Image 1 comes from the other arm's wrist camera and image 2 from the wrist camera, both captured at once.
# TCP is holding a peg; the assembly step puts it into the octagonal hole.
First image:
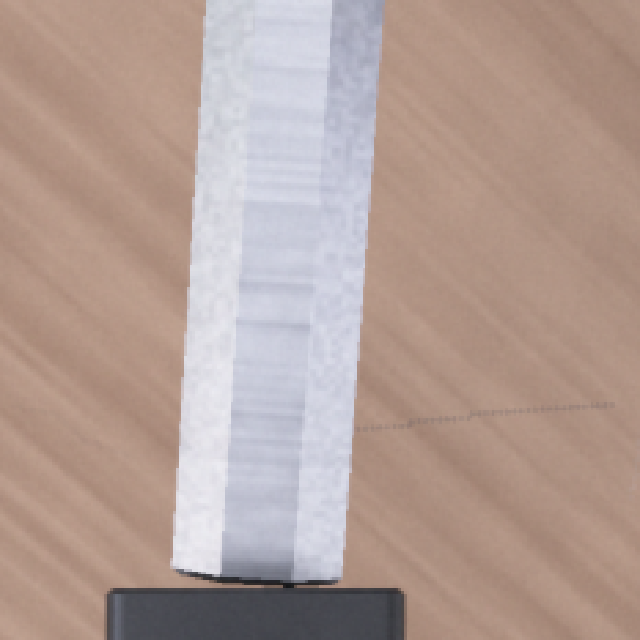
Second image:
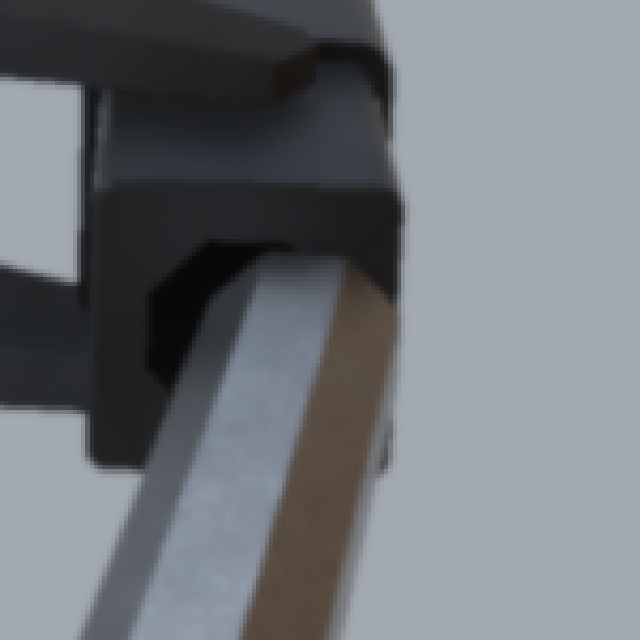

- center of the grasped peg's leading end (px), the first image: (256, 576)
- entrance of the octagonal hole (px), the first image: (256, 590)
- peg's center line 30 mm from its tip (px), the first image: (288, 109)
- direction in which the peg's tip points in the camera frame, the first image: [-0.07, 0.99, 0.15]
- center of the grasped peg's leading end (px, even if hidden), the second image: (305, 341)
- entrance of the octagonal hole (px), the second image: (243, 333)
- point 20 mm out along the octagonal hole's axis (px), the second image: (250, 452)
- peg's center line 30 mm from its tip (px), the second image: (237, 564)
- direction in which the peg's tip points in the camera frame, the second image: [0.18, -0.37, 0.91]
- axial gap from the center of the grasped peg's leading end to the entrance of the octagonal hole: 1.0 mm
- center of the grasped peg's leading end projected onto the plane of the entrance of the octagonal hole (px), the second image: (304, 335)
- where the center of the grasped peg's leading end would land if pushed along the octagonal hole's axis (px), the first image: (256, 591)
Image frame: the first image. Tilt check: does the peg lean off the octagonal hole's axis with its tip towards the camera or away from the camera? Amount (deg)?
away, 8°
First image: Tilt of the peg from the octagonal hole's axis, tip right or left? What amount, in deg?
left, 4°
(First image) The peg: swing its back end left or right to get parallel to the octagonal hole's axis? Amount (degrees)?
left, 4°
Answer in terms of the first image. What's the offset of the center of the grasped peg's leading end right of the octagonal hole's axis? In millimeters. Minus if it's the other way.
0.0
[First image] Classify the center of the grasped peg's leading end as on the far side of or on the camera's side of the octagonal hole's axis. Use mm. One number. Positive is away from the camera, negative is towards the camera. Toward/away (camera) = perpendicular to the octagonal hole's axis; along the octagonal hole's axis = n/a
+3.6
